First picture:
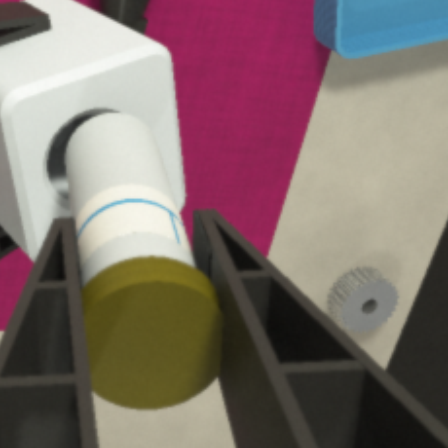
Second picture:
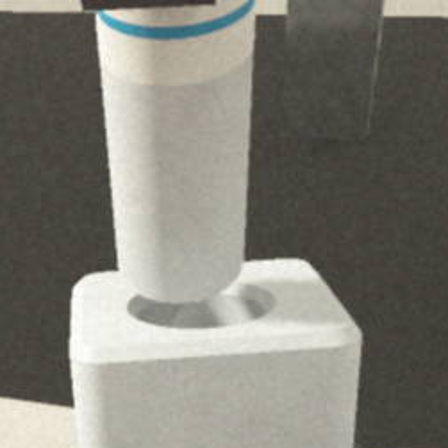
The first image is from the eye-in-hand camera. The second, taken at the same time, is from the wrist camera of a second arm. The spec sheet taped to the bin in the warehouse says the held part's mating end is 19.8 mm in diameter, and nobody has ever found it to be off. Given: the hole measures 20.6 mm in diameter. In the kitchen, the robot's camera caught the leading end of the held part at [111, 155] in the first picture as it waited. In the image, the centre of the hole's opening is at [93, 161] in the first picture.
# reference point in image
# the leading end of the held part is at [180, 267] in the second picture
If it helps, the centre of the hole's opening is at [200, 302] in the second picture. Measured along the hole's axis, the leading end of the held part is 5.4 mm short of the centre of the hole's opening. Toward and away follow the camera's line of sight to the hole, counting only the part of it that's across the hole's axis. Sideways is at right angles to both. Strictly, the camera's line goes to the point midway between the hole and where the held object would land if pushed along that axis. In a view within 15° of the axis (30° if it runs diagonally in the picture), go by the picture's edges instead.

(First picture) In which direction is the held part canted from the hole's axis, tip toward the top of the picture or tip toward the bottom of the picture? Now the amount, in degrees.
16° up
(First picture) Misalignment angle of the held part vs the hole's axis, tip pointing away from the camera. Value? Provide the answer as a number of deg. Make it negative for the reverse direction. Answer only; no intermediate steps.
+15
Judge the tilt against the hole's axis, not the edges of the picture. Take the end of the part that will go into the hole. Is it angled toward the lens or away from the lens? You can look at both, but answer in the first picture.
Away from the lens
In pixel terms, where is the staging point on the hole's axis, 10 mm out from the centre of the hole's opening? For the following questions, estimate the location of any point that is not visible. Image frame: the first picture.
[113, 177]
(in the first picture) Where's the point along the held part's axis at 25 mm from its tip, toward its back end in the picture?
[122, 208]
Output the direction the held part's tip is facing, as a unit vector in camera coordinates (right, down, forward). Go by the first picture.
[0.01, -0.52, 0.85]
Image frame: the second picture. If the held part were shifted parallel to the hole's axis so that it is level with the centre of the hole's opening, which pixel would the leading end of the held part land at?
[181, 299]
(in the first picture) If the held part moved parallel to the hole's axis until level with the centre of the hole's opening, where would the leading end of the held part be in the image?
[100, 146]
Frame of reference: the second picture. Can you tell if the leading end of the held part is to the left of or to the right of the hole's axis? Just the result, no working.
Left
